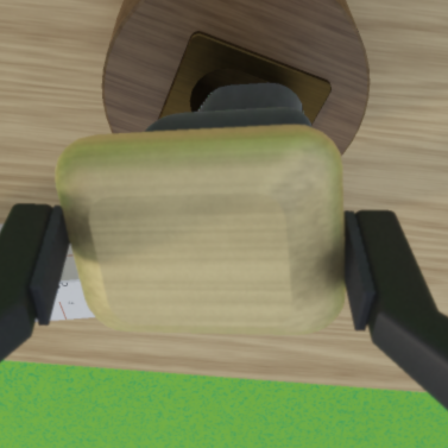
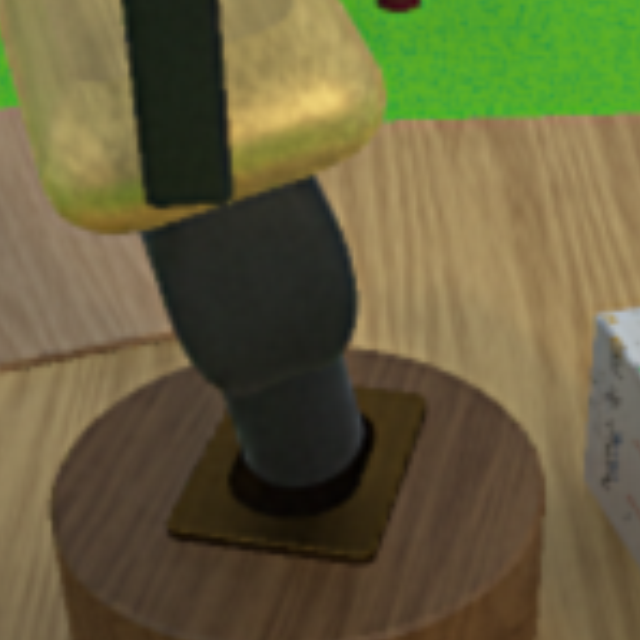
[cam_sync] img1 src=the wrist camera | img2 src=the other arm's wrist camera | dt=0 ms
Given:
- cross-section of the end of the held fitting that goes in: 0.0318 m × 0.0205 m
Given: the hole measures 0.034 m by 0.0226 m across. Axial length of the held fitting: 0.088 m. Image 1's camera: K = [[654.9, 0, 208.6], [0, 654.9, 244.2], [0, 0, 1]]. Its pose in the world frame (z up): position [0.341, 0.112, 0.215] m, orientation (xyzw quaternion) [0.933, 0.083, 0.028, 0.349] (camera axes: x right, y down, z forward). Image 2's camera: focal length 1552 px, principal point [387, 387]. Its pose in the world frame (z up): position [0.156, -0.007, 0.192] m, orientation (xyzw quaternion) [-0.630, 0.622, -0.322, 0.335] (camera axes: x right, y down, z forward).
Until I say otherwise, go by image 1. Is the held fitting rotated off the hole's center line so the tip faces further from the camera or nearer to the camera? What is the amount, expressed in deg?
12 degrees further

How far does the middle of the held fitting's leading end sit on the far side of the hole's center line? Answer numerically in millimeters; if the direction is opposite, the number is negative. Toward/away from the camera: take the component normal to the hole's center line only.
-1

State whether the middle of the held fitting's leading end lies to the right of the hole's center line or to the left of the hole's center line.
right

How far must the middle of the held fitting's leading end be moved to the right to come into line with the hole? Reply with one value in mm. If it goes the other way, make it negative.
-3

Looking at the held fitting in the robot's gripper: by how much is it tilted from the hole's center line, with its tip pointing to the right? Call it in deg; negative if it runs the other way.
10

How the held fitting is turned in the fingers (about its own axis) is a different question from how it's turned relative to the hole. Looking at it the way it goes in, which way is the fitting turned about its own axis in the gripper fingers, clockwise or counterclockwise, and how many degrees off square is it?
8° counterclockwise

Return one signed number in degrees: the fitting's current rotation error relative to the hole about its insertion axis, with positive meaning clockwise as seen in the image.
-30

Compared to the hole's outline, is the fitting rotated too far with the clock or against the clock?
against
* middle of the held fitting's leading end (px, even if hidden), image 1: [252, 115]
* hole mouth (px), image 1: [242, 108]
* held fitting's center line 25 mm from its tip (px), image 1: [239, 145]
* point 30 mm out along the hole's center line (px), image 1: [246, 161]
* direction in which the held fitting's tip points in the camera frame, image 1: [0.19, -0.50, 0.85]
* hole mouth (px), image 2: [303, 456]
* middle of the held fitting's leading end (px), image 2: [295, 420]
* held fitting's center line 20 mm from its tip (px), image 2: [270, 339]
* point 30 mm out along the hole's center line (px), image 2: [295, 308]
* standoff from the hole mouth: 6 mm
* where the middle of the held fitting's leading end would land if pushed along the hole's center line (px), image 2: [296, 447]
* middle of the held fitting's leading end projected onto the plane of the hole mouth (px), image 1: [251, 105]

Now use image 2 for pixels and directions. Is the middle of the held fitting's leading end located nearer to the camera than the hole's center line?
no

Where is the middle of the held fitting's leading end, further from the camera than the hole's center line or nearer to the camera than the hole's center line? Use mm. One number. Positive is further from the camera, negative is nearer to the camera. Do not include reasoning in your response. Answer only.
3
